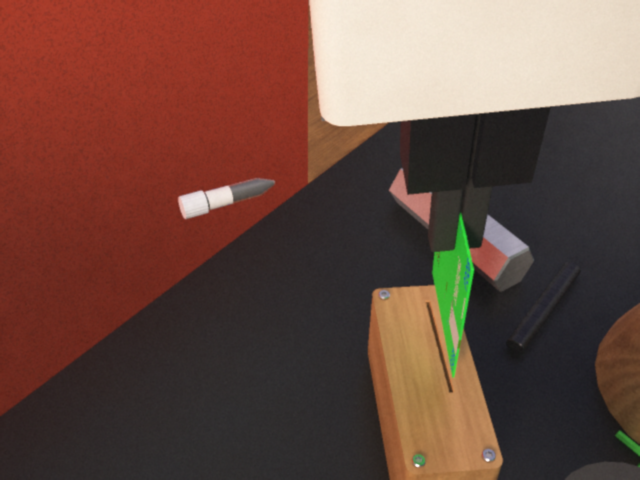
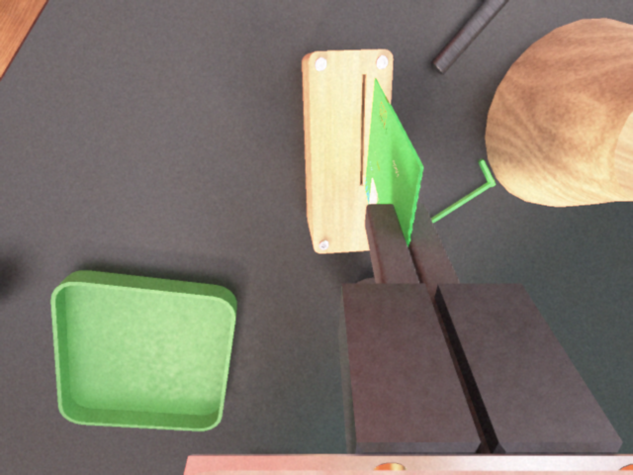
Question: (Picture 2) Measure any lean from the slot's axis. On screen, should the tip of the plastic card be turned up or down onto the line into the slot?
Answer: down

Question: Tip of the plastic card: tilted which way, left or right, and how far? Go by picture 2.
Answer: 5.1° to the right
